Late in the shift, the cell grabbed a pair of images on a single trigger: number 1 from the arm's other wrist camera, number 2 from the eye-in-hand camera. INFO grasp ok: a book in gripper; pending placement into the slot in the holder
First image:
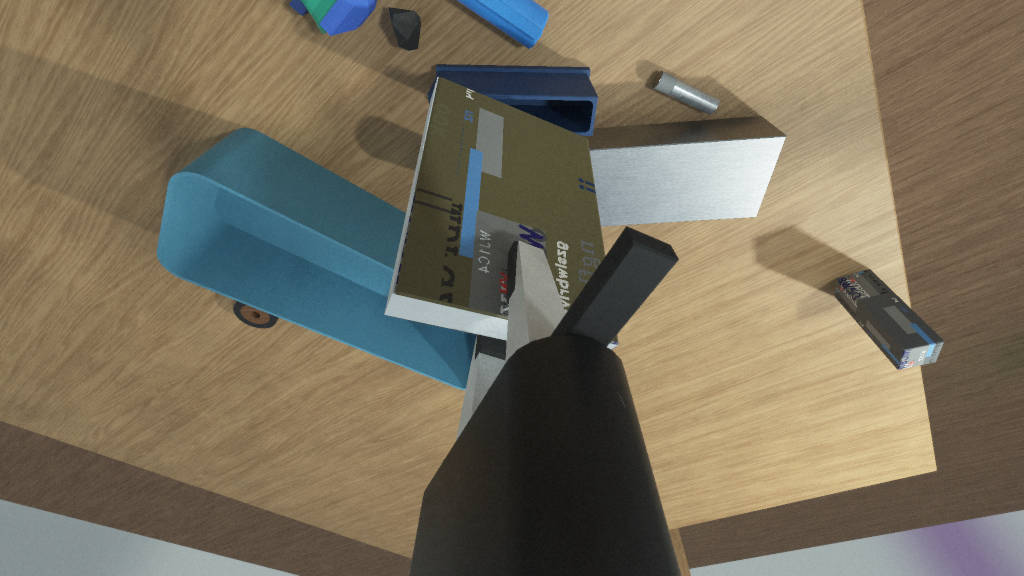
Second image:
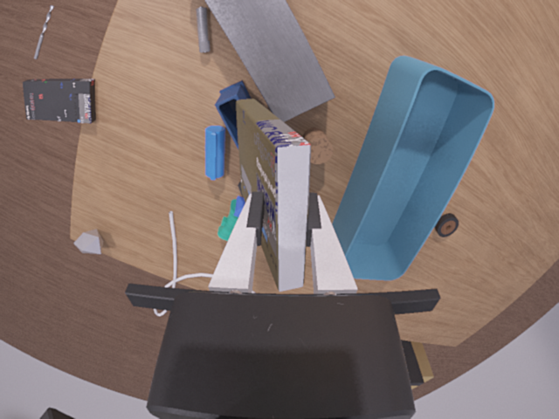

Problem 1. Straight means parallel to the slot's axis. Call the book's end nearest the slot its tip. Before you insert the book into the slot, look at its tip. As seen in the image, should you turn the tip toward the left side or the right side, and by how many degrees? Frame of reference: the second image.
The right side, 12 degrees
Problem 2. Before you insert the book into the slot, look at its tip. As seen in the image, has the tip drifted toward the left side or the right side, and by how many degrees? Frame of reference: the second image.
The left side, 12 degrees
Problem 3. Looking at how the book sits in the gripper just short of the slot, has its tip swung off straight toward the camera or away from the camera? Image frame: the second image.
Its tip has swung 8° away from the camera.
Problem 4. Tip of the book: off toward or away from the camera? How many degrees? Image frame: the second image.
Away, 8°
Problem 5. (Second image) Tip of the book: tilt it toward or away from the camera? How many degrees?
Toward, 8°
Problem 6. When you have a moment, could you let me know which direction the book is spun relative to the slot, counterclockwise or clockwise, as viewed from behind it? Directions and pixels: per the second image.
Clockwise
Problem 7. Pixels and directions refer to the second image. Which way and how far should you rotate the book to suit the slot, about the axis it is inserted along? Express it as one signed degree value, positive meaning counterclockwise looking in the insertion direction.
+23°
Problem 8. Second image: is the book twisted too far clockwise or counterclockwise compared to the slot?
clockwise
